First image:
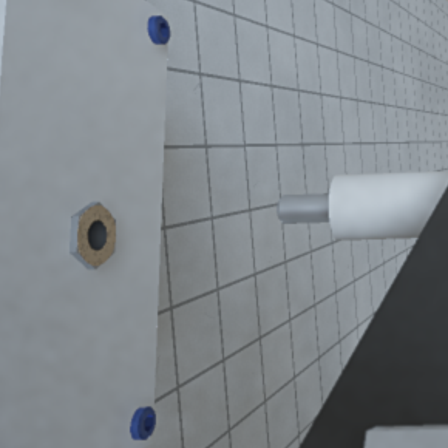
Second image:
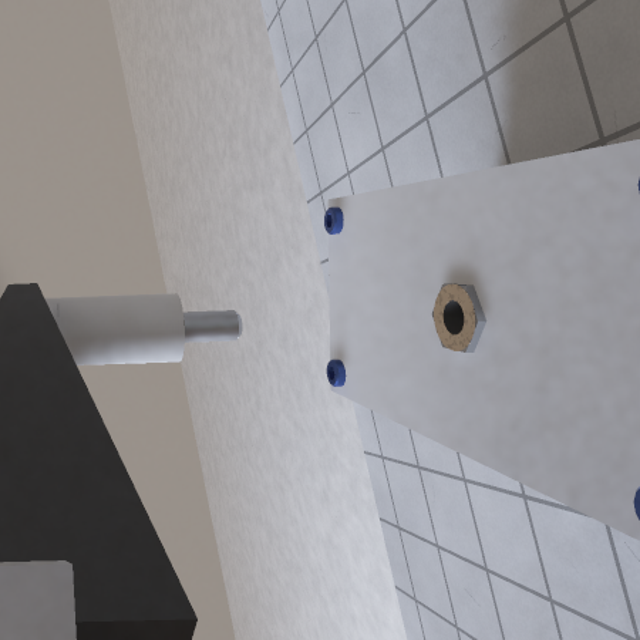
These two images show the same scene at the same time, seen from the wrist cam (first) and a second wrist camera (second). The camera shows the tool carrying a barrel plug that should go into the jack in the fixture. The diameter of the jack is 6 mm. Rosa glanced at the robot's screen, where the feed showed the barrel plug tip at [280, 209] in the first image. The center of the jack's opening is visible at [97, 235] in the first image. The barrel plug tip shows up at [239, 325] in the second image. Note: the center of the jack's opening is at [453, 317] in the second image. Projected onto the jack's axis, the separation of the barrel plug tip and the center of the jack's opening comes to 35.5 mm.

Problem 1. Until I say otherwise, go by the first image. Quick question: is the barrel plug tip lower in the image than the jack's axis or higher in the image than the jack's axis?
Higher
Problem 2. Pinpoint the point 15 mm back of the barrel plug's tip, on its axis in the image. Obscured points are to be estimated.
[358, 206]
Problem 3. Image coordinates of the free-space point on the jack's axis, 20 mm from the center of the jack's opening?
[200, 231]
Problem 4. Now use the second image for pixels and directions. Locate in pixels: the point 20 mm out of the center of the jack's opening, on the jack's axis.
[335, 322]
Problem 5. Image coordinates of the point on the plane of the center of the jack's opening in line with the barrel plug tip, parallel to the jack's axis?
[441, 317]
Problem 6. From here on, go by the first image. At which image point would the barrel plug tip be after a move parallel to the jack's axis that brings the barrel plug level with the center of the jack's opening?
[97, 216]
